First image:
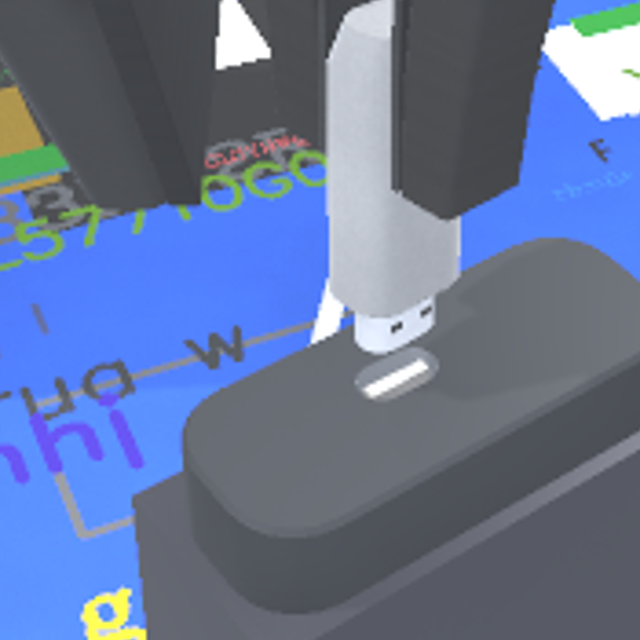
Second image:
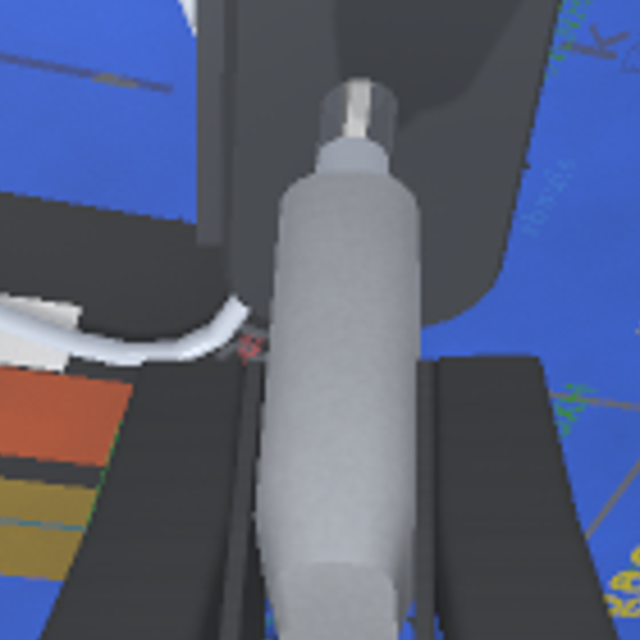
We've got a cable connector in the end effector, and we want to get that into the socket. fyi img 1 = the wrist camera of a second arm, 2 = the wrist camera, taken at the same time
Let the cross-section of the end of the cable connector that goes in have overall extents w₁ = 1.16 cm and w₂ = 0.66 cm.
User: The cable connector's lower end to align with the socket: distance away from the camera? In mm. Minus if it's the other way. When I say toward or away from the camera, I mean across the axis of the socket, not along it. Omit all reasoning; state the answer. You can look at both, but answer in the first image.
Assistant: -0.6
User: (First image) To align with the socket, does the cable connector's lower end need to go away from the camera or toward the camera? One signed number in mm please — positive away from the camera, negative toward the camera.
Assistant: -0.6
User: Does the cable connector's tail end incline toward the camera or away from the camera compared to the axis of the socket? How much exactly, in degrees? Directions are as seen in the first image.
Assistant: away, 7°
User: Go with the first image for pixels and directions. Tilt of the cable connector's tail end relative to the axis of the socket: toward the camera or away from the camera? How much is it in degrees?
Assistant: away, 7°
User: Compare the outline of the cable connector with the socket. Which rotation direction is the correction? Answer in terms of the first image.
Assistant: Clockwise
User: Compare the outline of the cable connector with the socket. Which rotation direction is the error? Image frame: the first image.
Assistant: Counterclockwise
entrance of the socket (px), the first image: (397, 373)
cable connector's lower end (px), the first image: (394, 331)
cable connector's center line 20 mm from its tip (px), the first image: (395, 204)
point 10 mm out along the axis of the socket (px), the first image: (397, 318)
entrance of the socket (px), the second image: (357, 128)
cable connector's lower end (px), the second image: (354, 183)
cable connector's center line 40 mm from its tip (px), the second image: (339, 533)
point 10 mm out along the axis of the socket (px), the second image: (363, 205)
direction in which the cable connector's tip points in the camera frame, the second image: [0.00, -0.75, 0.66]
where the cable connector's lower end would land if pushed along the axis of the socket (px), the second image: (349, 128)
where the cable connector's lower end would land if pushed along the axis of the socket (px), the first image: (394, 370)
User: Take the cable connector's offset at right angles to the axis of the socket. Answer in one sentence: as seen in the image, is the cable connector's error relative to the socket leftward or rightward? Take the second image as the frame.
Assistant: Its error is leftward.
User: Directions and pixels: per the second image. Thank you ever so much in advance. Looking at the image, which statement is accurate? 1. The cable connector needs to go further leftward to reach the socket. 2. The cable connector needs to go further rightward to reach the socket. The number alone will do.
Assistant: 2
